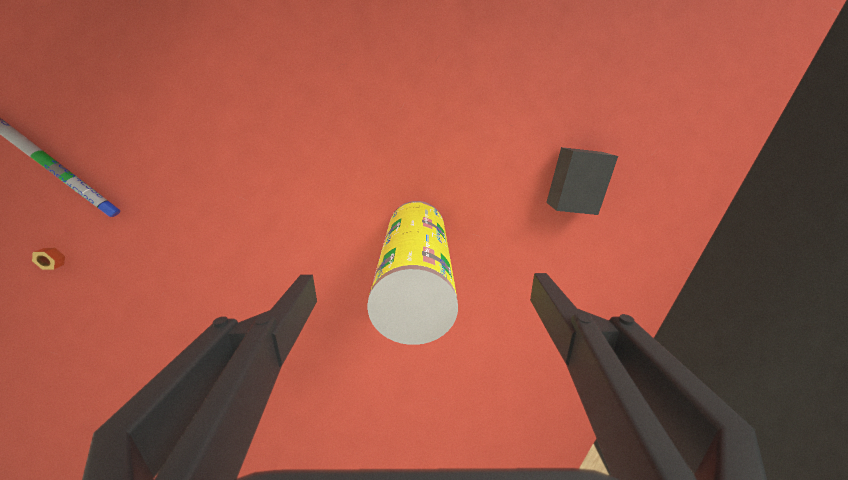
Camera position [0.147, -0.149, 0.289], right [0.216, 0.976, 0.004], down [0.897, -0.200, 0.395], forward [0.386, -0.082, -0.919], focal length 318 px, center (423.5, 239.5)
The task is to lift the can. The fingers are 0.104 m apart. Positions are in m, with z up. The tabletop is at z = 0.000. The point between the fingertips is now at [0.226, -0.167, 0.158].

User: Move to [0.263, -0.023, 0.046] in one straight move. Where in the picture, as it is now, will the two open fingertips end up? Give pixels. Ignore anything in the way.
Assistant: [541, 219] and [669, 218]

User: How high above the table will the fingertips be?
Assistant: 0.046 m

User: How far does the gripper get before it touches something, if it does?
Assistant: About 0.040 m
